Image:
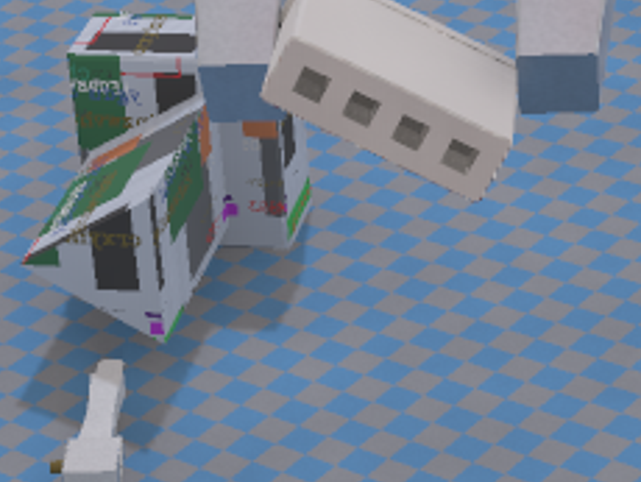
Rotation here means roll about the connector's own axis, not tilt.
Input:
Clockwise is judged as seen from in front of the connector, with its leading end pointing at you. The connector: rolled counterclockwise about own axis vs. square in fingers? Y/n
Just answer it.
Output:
No

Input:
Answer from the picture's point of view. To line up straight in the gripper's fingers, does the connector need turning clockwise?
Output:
No
